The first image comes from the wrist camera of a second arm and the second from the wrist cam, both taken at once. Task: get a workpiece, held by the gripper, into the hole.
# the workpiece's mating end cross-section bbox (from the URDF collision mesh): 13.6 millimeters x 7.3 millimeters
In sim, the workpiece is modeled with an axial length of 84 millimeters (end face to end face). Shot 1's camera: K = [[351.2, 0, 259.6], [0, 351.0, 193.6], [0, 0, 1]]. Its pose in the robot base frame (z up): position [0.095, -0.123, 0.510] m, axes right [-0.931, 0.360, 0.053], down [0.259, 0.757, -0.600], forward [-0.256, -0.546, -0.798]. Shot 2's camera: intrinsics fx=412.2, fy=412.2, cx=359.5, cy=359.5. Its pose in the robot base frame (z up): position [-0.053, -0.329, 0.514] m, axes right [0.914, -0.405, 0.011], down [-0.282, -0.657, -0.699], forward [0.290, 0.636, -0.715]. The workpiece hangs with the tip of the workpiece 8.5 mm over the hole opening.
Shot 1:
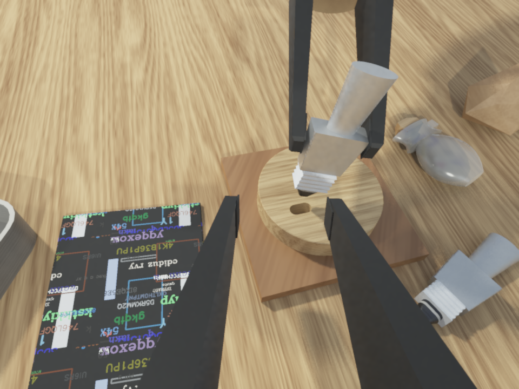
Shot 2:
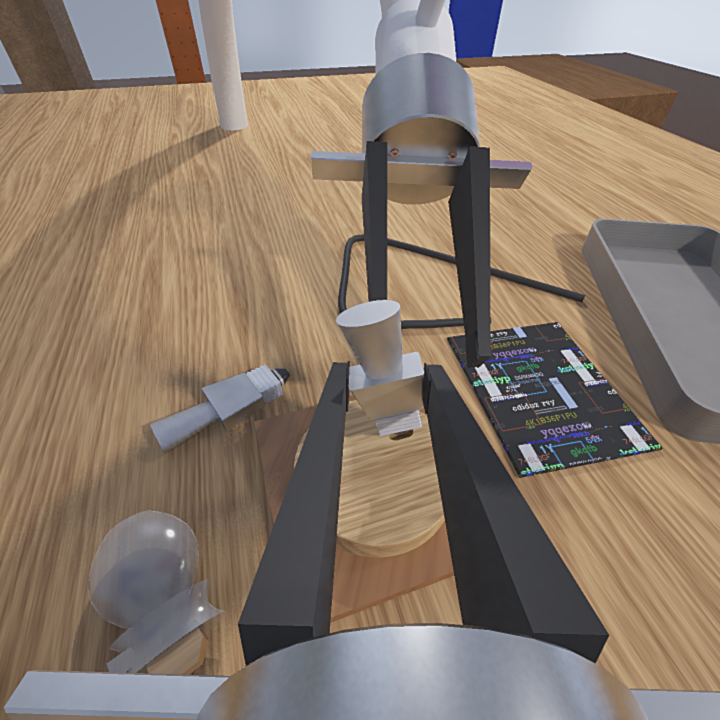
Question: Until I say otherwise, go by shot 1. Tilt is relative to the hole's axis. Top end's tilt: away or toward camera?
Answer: away
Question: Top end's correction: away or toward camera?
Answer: toward
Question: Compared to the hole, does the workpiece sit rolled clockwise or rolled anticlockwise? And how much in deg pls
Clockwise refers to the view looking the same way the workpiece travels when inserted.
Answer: clockwise, 13 degrees
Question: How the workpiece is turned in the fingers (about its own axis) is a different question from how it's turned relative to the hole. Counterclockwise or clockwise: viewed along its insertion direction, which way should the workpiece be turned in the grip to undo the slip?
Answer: It should be turned clockwise in the grip.
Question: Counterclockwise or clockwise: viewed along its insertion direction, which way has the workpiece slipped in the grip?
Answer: It has slipped counterclockwise in the grip.
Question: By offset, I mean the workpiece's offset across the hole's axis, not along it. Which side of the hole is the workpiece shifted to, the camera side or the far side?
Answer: The far side, 4.7 mm.
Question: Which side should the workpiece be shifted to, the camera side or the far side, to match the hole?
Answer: The camera side, 4.7 mm.
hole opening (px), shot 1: [300, 208]
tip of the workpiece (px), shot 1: [303, 194]
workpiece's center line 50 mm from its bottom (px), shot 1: [340, 131]
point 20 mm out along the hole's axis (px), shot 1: [305, 188]
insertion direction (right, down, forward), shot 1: [-0.05, 0.60, 0.80]
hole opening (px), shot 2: [400, 432]
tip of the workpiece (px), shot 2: [401, 431]
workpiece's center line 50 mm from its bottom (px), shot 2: [384, 372]
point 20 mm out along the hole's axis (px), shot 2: [403, 409]
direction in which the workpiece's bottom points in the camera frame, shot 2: [0.22, 0.62, 0.76]
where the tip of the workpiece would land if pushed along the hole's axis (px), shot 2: [400, 440]
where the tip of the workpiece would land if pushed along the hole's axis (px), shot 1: [301, 202]
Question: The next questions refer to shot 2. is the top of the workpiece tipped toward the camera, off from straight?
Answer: yes
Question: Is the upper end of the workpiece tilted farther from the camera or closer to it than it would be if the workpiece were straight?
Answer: closer
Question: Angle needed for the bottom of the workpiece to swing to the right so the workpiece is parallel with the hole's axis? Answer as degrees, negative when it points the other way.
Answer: -12
